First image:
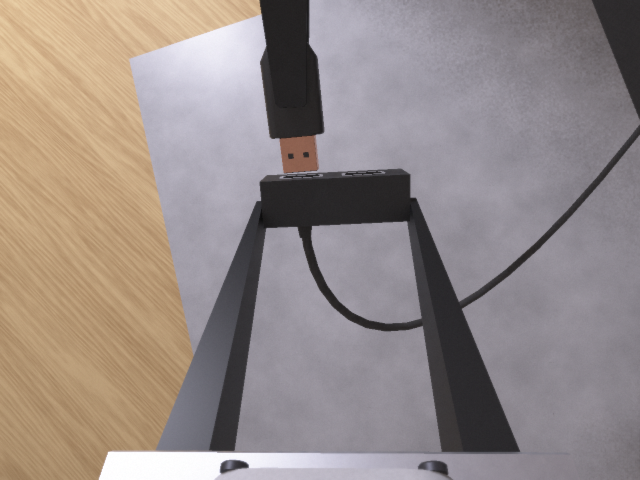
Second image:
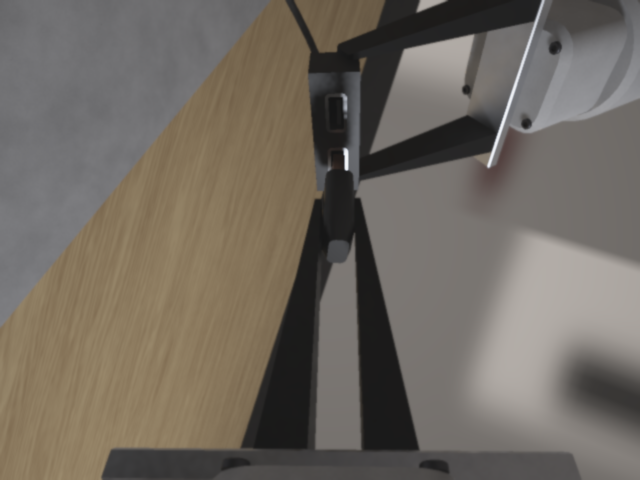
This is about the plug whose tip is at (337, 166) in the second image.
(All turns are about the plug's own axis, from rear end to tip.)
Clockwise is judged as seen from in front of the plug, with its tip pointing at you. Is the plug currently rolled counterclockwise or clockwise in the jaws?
counterclockwise

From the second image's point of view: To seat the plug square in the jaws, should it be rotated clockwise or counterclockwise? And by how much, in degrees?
7 degrees counterclockwise

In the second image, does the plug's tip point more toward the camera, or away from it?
away
